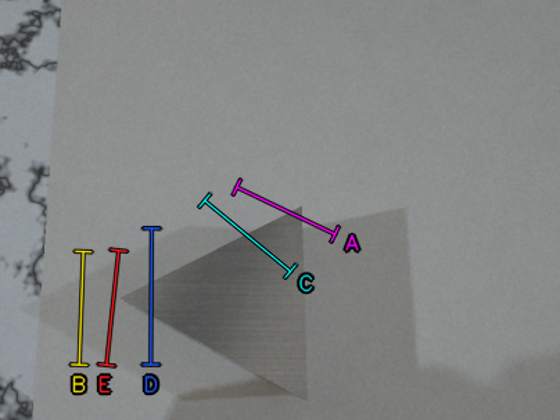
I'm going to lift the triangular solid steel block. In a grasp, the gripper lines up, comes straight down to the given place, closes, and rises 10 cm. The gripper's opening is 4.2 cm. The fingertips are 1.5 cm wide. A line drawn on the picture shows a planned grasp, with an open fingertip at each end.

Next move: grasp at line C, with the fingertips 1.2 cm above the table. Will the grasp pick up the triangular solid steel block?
No.
